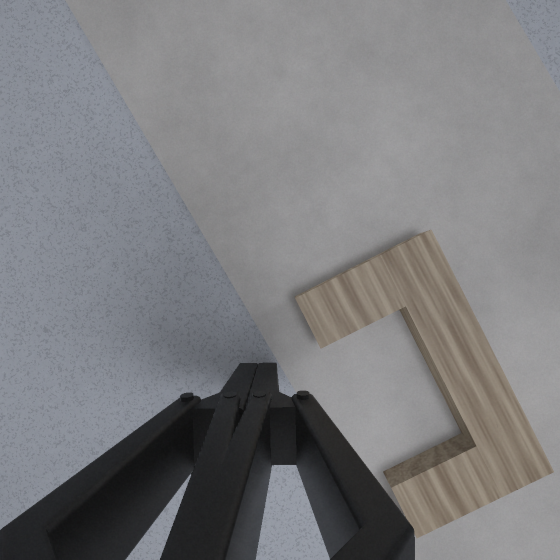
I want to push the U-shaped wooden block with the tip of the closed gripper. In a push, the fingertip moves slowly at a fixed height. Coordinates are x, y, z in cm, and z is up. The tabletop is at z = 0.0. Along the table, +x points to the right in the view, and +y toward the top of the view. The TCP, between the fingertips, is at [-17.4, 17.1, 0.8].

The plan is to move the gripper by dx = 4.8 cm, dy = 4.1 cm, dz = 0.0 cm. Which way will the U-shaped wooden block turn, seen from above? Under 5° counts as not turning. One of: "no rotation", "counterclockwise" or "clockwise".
clockwise
